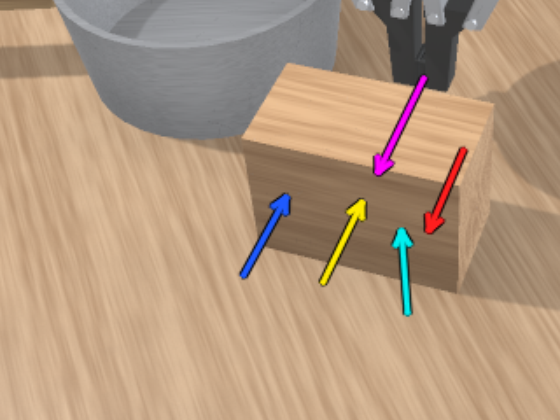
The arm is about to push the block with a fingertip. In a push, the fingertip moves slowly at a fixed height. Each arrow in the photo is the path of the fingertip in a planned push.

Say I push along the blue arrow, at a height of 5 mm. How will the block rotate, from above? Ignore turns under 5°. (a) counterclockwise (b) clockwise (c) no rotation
b
